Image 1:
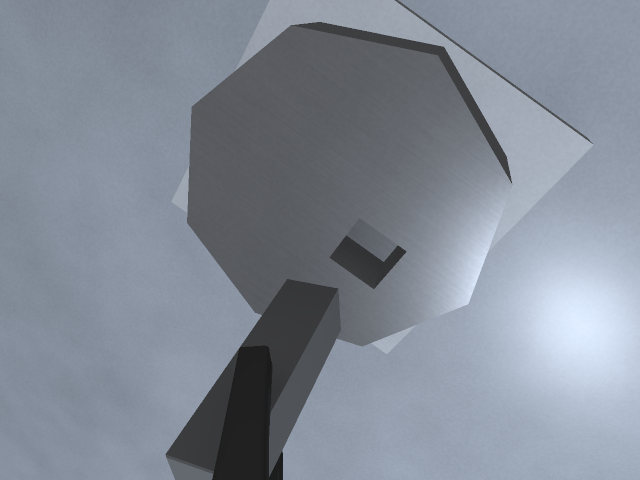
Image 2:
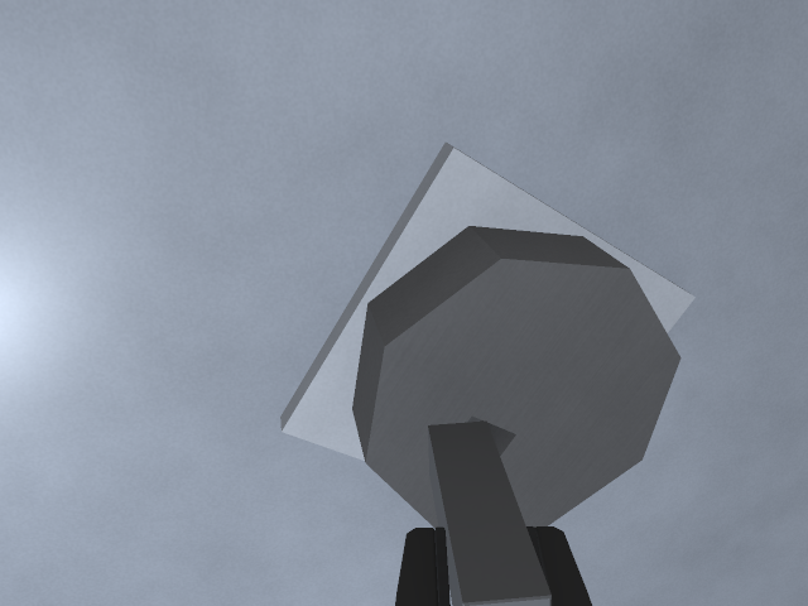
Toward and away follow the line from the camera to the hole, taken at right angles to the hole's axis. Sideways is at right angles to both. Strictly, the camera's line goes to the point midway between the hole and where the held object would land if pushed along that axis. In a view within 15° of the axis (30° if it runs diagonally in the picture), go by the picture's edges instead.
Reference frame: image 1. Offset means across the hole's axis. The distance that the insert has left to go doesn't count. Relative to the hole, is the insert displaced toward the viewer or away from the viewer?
Away from the viewer

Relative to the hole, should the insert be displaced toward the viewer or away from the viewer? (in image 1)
Toward the viewer

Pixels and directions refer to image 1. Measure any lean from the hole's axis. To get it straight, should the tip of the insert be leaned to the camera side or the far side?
Lean it 10° to the far side.

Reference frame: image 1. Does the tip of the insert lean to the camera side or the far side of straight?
It leans to the camera side, by 10°.

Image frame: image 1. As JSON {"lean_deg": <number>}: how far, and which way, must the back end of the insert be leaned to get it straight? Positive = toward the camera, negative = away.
{"lean_deg": 10}

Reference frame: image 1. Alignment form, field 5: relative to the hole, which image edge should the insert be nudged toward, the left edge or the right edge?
Right edge

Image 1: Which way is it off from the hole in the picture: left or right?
Left

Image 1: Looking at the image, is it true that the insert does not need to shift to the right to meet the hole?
No

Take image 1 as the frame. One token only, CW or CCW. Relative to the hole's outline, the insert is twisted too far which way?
CCW

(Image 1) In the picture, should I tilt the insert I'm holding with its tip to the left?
Yes

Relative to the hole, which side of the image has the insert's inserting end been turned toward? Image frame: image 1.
Right

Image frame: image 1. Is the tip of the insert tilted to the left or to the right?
The tip is tilted to the right.
